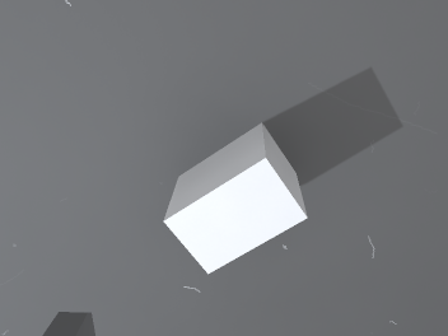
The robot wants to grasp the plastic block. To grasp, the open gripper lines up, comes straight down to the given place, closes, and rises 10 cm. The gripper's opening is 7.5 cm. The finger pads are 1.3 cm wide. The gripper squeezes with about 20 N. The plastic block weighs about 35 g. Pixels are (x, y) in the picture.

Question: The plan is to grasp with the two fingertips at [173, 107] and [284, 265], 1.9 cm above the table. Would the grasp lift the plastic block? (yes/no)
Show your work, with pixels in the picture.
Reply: Way in: clear.
The fingers overlap it by 1.9 cm from their tips.
Width at the pads: 2.5 cm
Once gripped, the pads press on it head-on.
Weight: about 35 g
Center of mass: [236, 194], 0.0 cm horizontally from the middle of where it's gripped
The pads can hold that.
Answer: yes
